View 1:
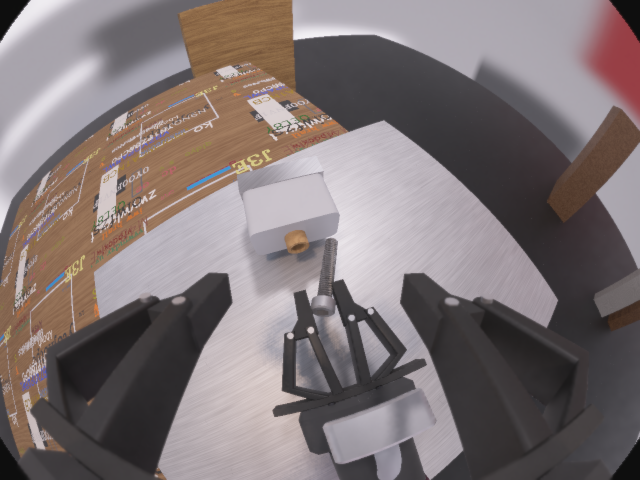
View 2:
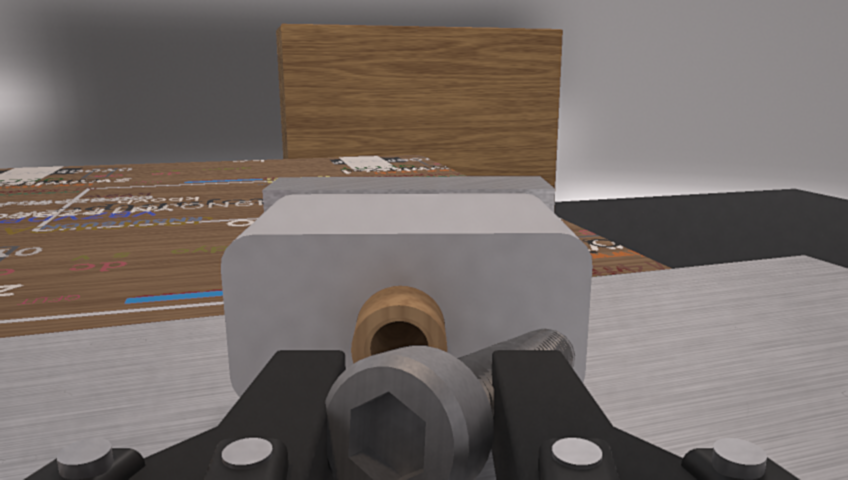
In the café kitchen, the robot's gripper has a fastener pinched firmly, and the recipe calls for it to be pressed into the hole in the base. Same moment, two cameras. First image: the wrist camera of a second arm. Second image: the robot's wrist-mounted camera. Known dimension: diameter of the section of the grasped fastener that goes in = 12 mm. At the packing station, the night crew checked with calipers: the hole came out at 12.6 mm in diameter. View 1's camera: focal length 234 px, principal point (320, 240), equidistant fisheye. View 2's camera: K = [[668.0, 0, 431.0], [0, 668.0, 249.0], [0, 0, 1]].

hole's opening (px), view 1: (298, 248)
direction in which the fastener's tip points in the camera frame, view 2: [0.41, 0.02, 0.91]
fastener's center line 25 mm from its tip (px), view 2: (512, 374)
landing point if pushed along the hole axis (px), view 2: (545, 350)
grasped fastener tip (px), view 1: (331, 241)
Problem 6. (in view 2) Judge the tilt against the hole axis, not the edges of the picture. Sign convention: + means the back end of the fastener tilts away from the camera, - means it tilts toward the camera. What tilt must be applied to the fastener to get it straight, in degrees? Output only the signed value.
+20.8
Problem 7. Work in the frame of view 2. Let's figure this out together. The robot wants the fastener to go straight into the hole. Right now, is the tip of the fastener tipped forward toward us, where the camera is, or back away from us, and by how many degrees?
Back away from us, 20.8 degrees.
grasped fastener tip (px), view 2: (547, 356)
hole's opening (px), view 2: (399, 350)
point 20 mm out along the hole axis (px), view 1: (304, 267)
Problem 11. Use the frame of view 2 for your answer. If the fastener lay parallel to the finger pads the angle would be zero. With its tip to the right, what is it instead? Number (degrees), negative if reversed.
23.9
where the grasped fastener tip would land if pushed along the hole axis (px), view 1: (330, 239)
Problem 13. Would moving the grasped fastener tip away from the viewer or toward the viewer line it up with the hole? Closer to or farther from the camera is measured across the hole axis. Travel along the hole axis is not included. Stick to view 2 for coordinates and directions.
toward
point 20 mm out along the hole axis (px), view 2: (396, 394)
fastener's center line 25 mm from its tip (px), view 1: (329, 262)
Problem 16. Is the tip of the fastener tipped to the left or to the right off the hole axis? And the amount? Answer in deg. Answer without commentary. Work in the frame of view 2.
21.5° right
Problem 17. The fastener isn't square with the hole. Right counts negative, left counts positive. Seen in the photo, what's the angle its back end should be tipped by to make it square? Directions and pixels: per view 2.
-21.5°
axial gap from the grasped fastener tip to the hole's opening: 2.8 mm
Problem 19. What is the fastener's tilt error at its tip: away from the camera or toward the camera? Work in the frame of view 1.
The tip is off by 19.9° away from the camera.
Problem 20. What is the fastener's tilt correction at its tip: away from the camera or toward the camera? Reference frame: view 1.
The tip needs 19.9° toward the camera.
